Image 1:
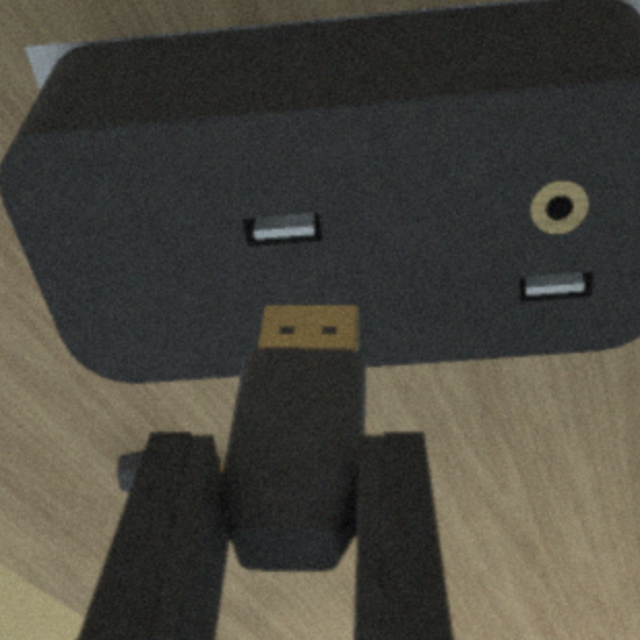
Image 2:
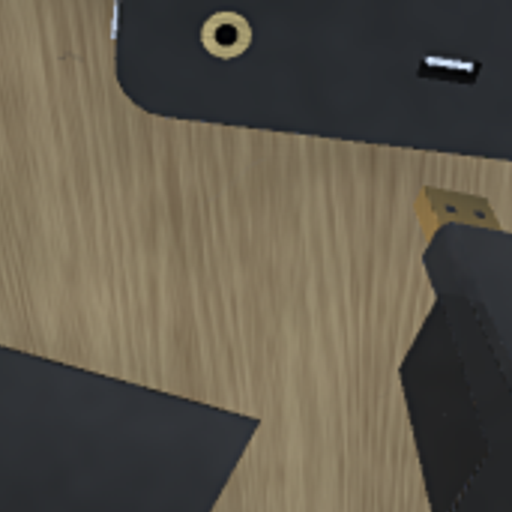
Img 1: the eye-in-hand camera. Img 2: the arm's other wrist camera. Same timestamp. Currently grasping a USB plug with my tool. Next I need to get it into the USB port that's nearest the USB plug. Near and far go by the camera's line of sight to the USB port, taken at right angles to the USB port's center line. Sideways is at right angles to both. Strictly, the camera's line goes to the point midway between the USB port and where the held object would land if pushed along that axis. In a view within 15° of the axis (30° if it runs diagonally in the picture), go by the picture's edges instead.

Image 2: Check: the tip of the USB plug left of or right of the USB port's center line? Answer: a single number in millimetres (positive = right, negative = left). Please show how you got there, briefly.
Tip at (449, 201), USB port at (449, 69)
Gap along the axis ≈ 35.1 mm
Pushed straight in, it lands at (400, 96)
Its miss has a component of 56.3 px left
Scale that way ≈ 5.19 px/mm
Offset = 56.3 / 5.19 = 10.8 mm
=> -10.8
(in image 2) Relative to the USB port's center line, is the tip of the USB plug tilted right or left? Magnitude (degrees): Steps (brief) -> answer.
Tip at (449, 201)
30 mm back along its center line: (507, 331)
If it were straight, that would be at (509, 328)
The difference has a component of 3.3 px left
At about 7.26 px/mm, that's 3.3 / 7.26 = 0.5 mm
Its tail end leans asin(0.5 / 30) = 1° that way, so its tip points right
=> Right, 1 degree
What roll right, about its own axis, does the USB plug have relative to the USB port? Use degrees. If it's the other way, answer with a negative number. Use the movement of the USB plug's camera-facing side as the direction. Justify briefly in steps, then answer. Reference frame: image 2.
Across its tip, its midline runs from (417, 194) to (480, 207)
Matched to the USB port, that would run from (416, 197) to (482, 204)
So it's rolled about 5° right
=> 5
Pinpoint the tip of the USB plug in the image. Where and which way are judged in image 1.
(312, 319)
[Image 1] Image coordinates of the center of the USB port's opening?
(282, 230)
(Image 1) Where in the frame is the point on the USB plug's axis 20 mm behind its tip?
(301, 418)
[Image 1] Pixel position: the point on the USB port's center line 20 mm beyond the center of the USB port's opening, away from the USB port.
(272, 303)
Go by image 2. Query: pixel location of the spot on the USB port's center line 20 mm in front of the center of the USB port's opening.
(480, 122)
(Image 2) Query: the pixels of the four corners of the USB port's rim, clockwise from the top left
(423, 53), (482, 62), (473, 85), (415, 76)
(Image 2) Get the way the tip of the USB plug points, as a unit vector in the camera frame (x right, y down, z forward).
[-0.14, -0.64, 0.75]
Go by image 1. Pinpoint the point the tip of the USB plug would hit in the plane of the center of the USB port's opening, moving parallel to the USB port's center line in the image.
(325, 183)
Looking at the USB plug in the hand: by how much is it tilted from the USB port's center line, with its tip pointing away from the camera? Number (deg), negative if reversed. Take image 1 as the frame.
1
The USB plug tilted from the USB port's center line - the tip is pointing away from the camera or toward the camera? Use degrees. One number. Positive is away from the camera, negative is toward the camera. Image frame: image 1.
1
